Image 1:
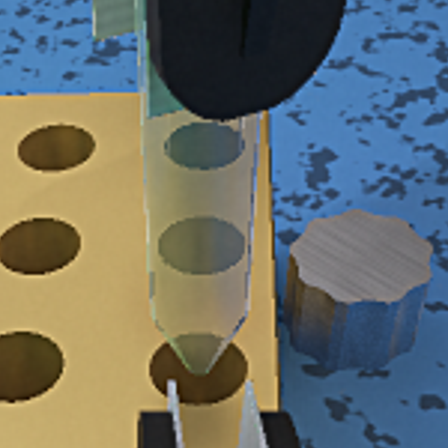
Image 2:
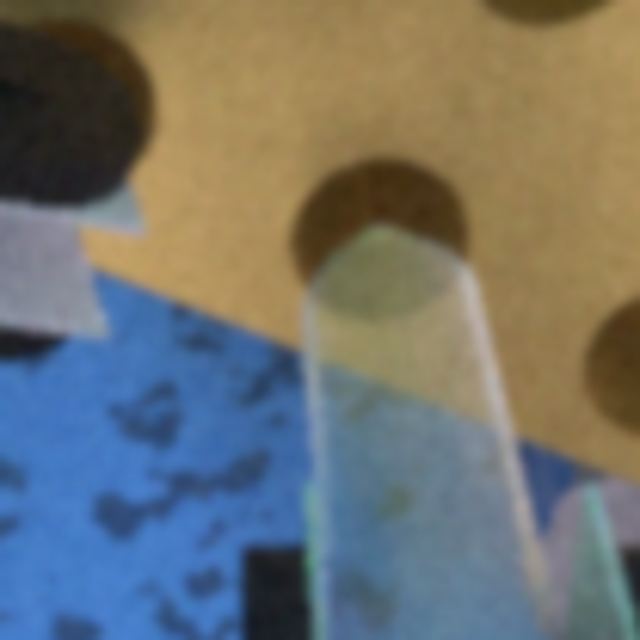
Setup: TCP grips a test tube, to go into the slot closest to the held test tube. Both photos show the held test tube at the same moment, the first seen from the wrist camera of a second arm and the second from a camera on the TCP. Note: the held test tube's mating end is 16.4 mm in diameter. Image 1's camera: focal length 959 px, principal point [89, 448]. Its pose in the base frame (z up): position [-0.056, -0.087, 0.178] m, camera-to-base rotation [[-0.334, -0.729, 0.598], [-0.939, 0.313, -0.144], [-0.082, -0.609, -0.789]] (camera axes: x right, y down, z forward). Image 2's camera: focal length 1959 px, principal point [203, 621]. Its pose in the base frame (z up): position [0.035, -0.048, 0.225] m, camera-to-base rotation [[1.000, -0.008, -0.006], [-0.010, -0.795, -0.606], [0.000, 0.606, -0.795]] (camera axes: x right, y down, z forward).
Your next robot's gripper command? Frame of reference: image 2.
It's lined up and straight, so guide it straight in.
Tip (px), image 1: [199, 366]
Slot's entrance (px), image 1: [198, 367]
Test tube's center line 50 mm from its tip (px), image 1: [200, 123]
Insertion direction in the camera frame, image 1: [0.08, 0.61, 0.79]
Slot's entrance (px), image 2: [380, 242]
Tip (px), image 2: [379, 244]
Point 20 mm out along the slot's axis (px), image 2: [396, 342]
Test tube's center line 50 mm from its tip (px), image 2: [425, 534]
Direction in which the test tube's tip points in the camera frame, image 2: [0.00, -0.60, 0.80]
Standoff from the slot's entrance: 0.3 mm
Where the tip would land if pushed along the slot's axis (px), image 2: [379, 243]
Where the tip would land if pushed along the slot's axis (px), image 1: [199, 368]
